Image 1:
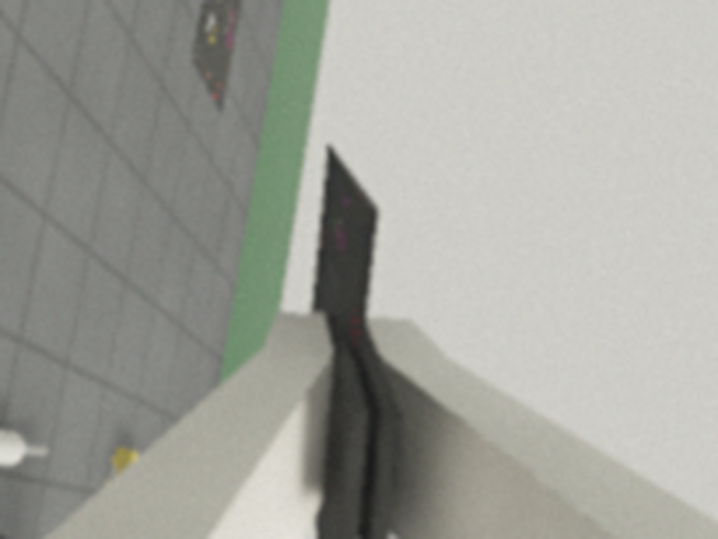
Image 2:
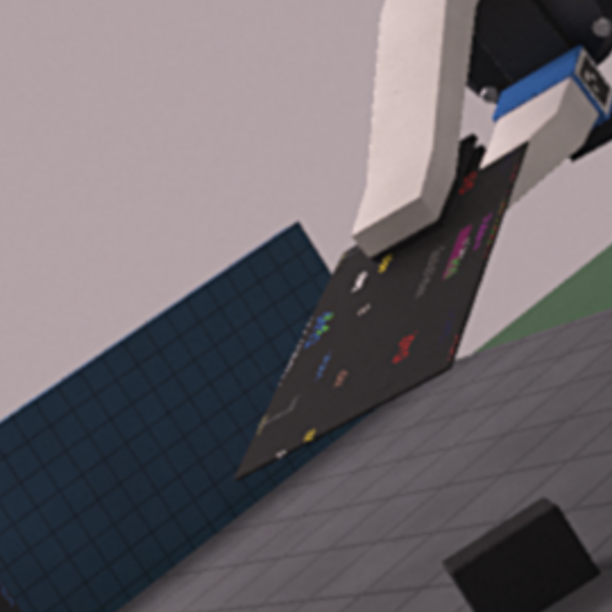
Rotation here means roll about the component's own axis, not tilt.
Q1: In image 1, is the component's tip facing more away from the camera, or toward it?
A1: Away

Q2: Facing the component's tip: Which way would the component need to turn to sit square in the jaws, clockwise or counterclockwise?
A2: Clockwise

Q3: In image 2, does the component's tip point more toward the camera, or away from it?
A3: Toward
